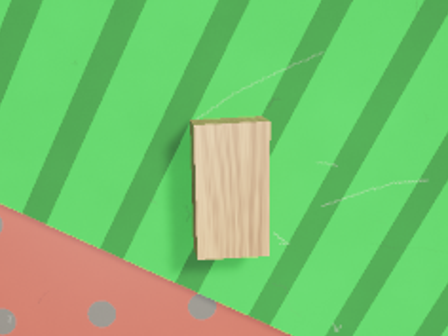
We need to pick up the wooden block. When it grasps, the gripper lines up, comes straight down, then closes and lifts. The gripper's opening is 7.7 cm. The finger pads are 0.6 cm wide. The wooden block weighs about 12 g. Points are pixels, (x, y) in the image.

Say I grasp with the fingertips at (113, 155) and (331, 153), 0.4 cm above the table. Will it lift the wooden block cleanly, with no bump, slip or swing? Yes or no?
Yes
